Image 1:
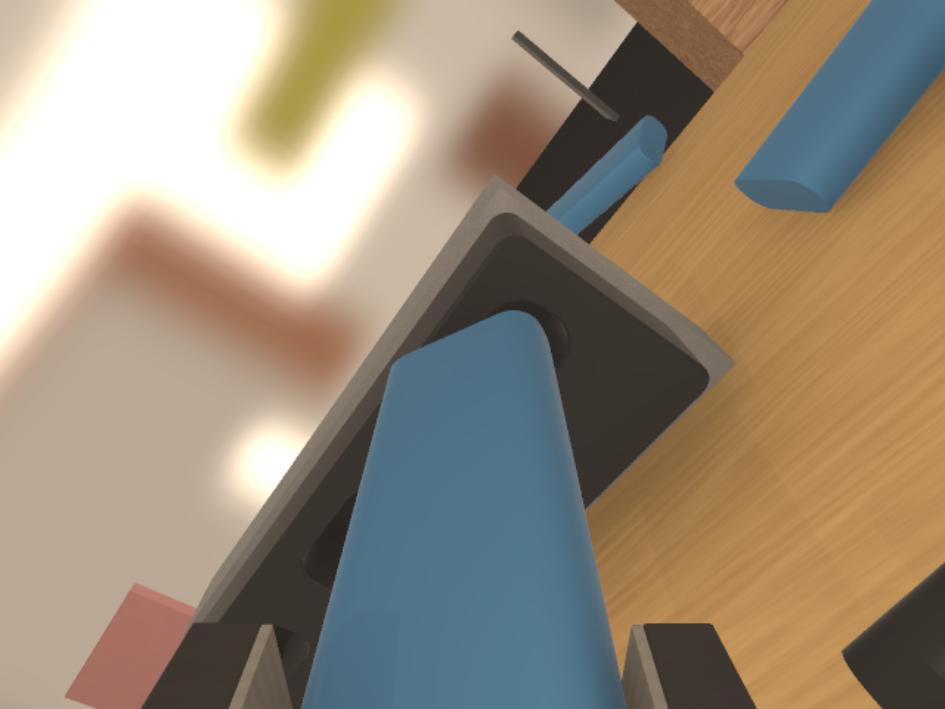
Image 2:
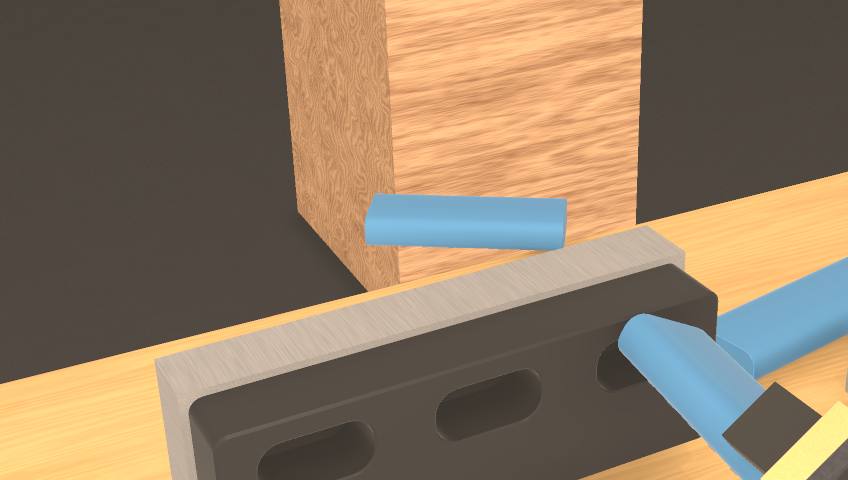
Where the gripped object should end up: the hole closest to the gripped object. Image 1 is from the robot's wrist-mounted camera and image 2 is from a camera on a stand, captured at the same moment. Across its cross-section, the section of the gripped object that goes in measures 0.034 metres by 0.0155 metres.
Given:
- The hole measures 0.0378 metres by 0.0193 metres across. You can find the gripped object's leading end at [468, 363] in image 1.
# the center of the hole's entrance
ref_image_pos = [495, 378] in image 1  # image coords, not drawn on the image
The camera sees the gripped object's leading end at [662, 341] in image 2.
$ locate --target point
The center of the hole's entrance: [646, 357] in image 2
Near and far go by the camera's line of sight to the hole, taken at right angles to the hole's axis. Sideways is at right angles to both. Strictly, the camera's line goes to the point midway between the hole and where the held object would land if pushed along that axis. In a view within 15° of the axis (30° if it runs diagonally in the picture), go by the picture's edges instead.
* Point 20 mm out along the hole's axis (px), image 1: [500, 428]
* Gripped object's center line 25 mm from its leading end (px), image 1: [465, 441]
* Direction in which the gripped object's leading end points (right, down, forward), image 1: [0.01, -0.51, 0.86]
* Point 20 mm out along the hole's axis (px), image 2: [682, 386]
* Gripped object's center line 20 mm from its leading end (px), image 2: [694, 372]
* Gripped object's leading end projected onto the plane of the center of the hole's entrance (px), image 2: [652, 333]
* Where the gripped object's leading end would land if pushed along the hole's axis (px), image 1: [467, 352]
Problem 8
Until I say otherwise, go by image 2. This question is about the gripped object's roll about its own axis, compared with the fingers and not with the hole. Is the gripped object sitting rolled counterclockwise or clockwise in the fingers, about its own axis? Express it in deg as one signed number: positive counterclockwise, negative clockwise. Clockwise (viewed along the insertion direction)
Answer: 26.5
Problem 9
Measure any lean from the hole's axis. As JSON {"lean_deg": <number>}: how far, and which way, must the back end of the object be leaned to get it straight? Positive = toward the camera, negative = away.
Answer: {"lean_deg": -2.4}
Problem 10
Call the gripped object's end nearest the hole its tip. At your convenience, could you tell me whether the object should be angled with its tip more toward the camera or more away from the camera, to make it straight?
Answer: Toward
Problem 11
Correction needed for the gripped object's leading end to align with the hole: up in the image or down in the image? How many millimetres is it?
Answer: 7.3 mm down
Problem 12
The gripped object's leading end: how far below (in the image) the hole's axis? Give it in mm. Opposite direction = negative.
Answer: -7.3
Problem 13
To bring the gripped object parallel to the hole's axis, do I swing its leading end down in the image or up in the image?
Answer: Down
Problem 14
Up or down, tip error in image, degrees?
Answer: Up 4.6°
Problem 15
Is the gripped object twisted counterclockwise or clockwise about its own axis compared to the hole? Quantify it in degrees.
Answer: 27.7° clockwise
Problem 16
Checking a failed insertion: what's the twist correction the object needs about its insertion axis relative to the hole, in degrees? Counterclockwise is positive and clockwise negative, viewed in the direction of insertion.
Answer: 27.7°
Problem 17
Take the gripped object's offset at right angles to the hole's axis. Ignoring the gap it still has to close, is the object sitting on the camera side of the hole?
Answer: Yes
